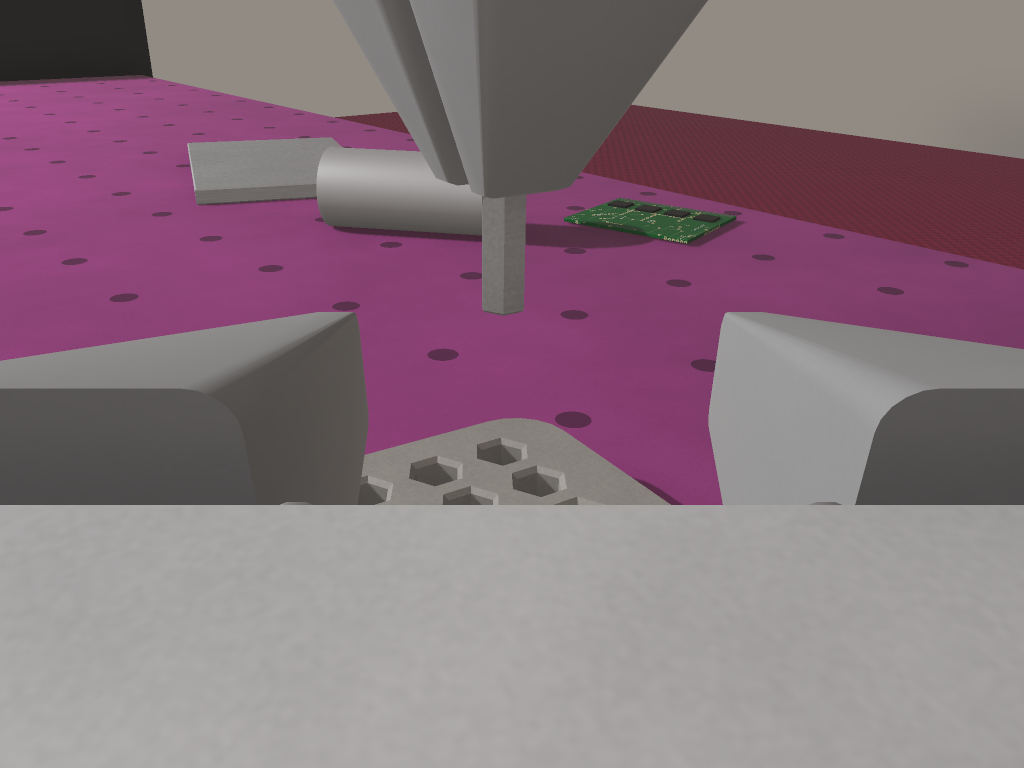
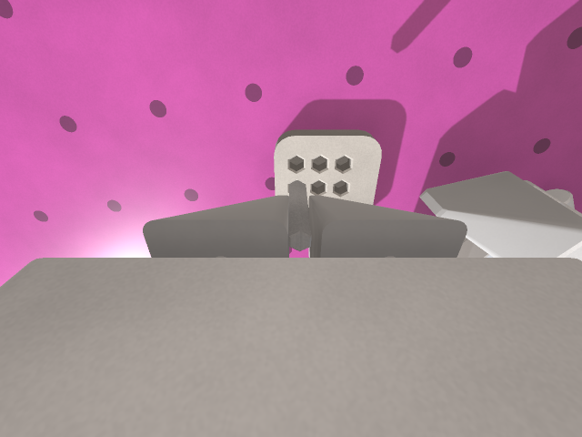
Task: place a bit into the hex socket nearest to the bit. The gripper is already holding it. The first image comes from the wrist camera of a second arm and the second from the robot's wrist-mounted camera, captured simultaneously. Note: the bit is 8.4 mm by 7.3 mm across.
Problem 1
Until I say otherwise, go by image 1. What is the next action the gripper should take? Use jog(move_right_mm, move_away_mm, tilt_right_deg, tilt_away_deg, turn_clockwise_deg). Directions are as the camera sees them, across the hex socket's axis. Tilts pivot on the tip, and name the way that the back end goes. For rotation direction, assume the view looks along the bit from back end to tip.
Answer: jog(0.2, 0.1, 0, 0, 0)
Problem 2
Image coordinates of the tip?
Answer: (502, 308)
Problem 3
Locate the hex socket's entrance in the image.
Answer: (501, 451)
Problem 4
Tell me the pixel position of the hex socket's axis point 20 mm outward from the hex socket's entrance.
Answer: (503, 354)
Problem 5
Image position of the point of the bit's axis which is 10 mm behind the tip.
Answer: (503, 253)
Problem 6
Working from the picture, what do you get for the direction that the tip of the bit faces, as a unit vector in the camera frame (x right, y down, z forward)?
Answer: [-0.02, 0.91, 0.42]
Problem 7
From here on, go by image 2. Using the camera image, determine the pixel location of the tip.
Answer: (297, 188)
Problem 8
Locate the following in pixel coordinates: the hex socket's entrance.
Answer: (296, 164)
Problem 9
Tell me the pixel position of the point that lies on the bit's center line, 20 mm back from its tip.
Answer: (298, 210)
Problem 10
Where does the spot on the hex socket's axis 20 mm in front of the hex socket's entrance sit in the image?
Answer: (297, 179)
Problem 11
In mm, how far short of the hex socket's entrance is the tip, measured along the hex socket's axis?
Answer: 28.9 mm
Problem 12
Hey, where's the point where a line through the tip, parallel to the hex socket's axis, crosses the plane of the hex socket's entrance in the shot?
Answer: (296, 164)
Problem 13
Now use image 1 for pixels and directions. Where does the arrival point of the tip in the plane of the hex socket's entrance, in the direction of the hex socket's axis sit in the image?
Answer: (501, 451)
